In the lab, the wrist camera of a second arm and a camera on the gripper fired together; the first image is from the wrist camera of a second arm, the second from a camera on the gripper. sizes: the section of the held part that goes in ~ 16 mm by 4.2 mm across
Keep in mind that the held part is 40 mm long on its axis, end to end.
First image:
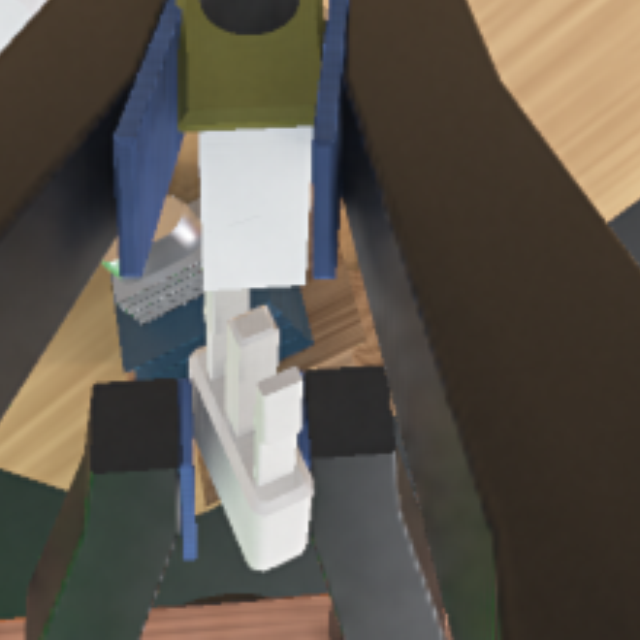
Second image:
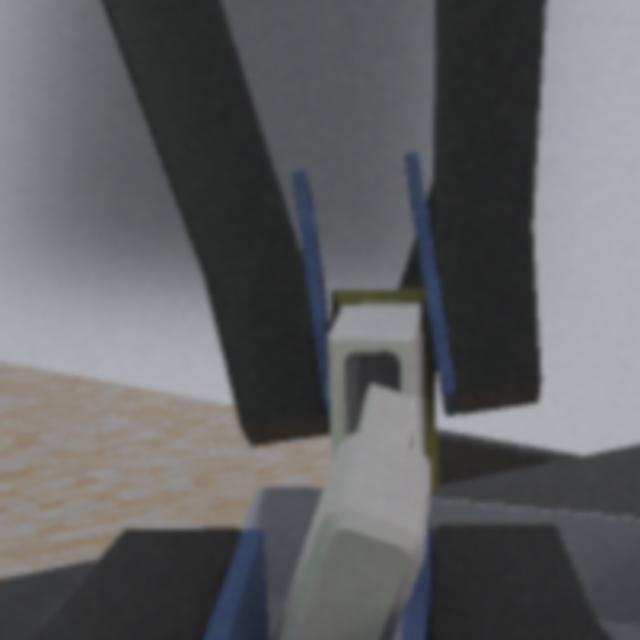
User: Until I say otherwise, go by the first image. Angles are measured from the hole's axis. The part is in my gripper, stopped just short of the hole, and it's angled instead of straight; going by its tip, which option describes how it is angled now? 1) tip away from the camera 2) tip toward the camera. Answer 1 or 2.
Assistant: 2
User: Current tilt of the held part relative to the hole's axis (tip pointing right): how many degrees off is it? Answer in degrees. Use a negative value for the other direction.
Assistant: 0.7
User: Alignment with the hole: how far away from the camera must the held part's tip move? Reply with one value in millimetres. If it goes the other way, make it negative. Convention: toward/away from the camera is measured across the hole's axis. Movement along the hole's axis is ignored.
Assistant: 2
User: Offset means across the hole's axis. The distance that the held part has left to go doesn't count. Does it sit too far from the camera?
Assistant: No.
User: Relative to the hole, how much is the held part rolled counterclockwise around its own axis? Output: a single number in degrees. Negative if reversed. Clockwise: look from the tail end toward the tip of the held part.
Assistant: -20.5
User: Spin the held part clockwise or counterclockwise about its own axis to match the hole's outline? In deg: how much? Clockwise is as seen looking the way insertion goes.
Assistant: Counterclockwise, 20.5°
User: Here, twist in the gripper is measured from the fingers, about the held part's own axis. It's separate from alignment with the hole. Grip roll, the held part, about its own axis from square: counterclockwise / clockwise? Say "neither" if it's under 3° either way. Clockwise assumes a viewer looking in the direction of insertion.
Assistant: Clockwise
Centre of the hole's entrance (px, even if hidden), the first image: [248, 191]
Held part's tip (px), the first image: [253, 323]
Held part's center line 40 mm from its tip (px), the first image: [247, 483]
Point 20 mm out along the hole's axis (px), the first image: [248, 314]
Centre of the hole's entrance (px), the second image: [374, 438]
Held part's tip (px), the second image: [367, 464]
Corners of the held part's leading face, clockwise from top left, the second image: [370, 383], [415, 398], [363, 543], [319, 528]
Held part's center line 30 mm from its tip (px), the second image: [342, 597]
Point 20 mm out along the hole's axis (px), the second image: [362, 486]
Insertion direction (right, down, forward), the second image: [0.04, -0.18, 0.98]
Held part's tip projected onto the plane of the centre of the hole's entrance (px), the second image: [377, 420]
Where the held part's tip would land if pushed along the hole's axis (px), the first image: [254, 207]
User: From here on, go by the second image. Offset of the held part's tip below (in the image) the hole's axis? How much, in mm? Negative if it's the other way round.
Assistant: -2
